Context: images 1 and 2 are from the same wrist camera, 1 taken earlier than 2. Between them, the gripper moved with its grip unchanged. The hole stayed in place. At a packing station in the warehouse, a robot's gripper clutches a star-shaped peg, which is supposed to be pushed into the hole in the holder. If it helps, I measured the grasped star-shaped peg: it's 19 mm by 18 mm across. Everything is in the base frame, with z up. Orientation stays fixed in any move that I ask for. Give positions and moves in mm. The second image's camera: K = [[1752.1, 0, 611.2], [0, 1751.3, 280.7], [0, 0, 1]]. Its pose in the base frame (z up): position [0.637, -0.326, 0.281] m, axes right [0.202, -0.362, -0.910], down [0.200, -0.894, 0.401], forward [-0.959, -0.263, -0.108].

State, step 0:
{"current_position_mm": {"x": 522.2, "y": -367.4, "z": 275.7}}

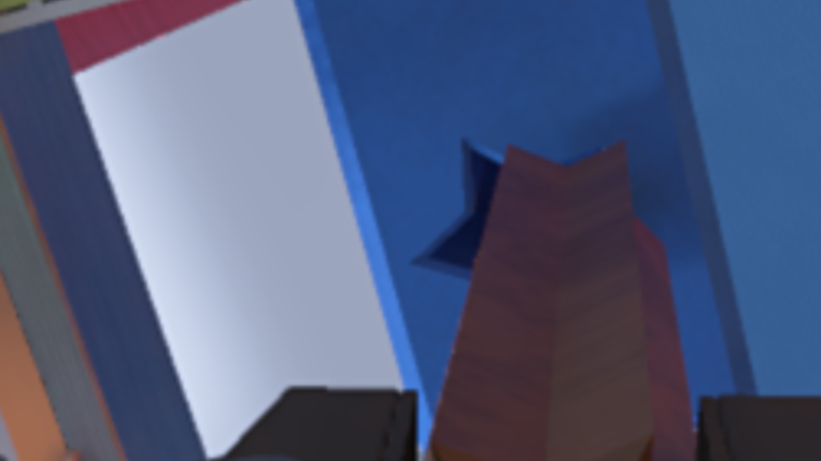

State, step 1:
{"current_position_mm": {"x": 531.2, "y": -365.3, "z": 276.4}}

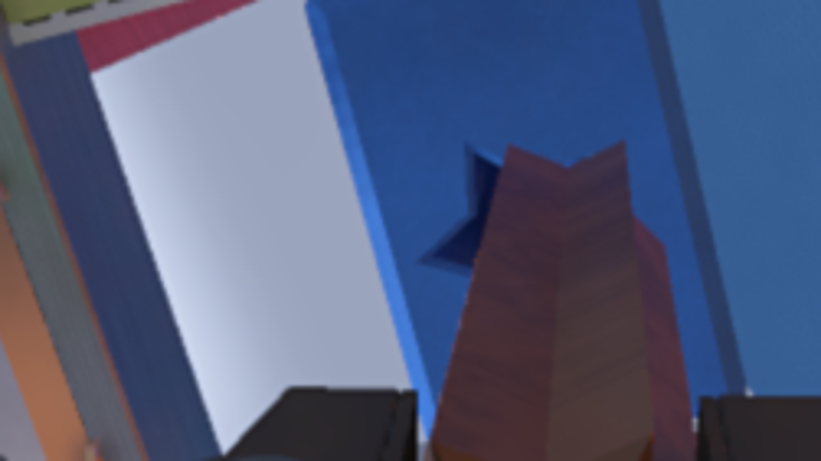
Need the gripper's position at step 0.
{"x": 522.2, "y": -367.4, "z": 275.7}
